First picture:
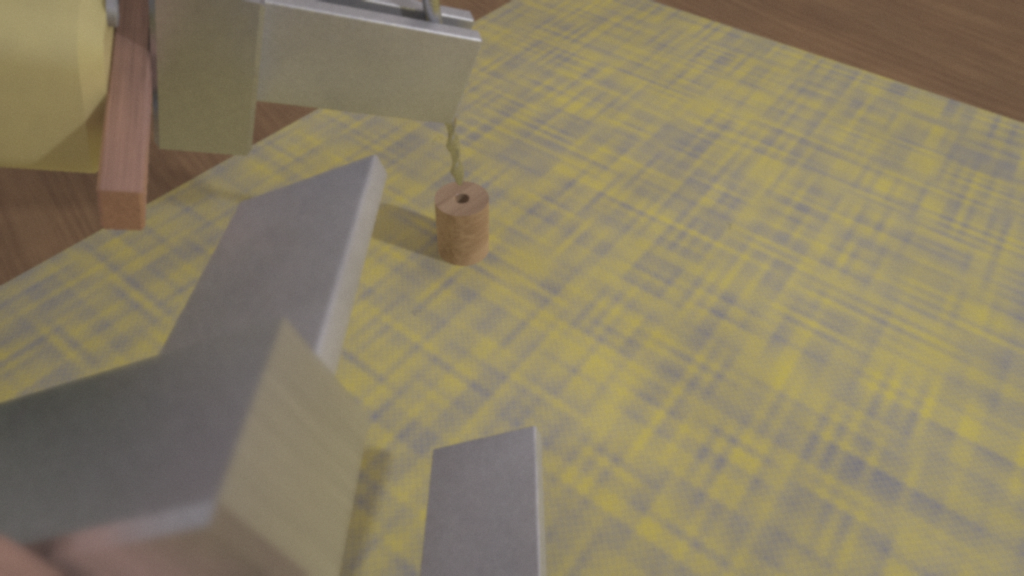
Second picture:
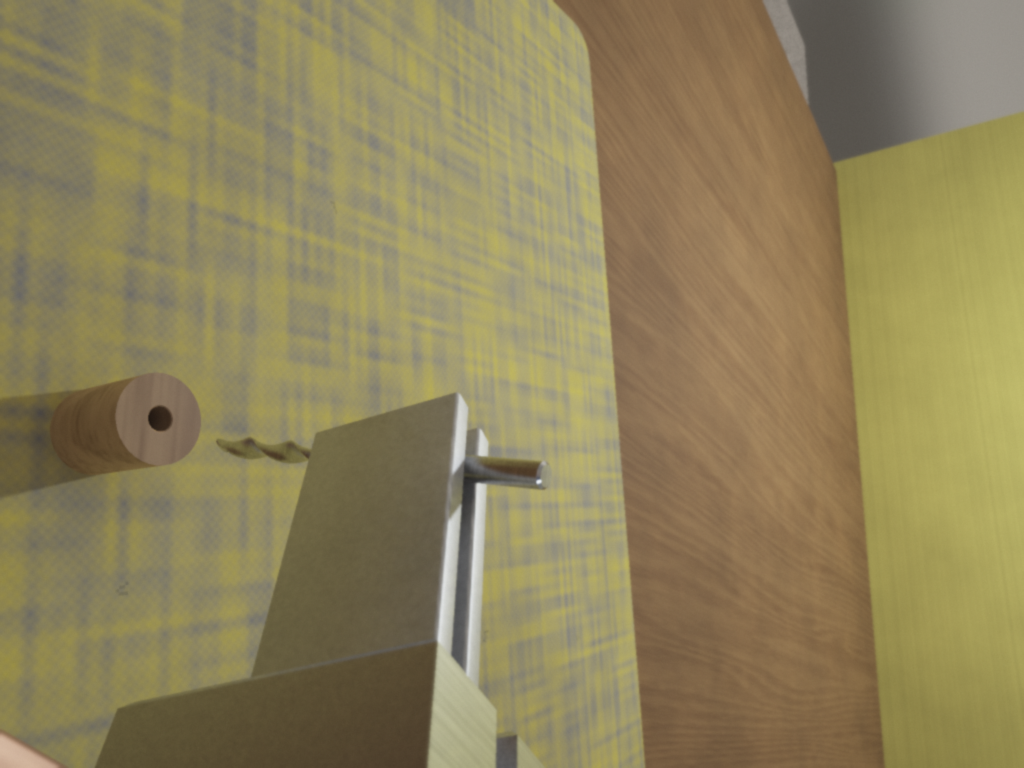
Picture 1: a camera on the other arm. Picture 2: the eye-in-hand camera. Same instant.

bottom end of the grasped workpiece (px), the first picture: [458, 181]
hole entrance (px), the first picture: [461, 198]
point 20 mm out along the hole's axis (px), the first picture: [459, 142]
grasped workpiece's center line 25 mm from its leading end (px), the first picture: [447, 111]
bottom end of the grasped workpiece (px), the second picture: [224, 445]
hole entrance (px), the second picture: [160, 418]
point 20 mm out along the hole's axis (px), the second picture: [234, 404]
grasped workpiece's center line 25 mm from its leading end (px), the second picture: [330, 455]
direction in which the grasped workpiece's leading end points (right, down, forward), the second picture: [-0.85, -0.02, 0.52]
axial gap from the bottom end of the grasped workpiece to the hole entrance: 12 mm
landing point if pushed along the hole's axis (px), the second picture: [180, 452]
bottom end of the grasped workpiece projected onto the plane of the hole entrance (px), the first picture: [459, 213]
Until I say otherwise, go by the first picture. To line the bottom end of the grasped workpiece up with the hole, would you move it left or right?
right
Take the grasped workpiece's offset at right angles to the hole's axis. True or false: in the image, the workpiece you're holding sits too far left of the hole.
True
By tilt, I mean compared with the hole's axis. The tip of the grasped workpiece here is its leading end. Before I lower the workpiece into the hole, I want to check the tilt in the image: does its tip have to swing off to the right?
No
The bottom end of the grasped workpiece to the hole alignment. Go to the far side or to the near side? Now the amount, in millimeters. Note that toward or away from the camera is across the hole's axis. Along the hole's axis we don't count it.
7 mm to the far side
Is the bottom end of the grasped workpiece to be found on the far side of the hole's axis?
no
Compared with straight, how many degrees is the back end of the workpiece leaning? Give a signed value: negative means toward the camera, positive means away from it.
-8°
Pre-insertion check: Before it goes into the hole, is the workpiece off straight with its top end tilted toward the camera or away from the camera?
Its top end is tilted 8° toward the camera.
